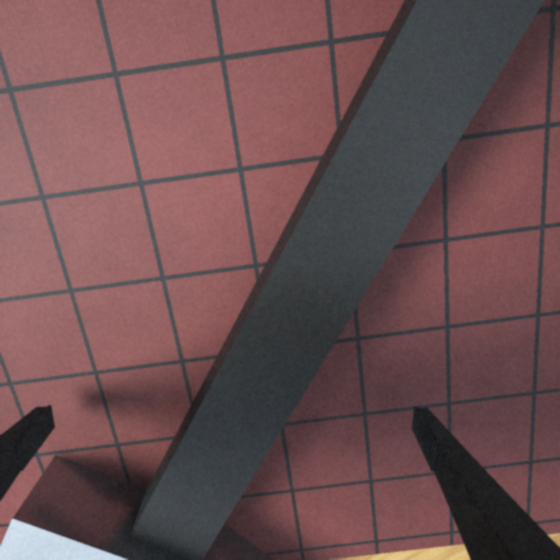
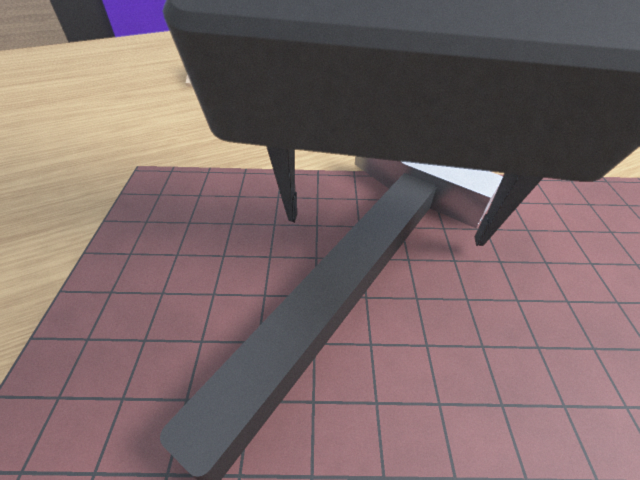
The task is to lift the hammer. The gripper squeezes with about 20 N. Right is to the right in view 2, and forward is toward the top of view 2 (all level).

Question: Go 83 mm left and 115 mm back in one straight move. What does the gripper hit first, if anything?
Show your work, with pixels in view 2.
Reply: Path of the gripper's tip: (383, 229) to (171, 476)
Height above the table: 8 mm to 8 mm
Nothing is in the way.
Answer: Nothing
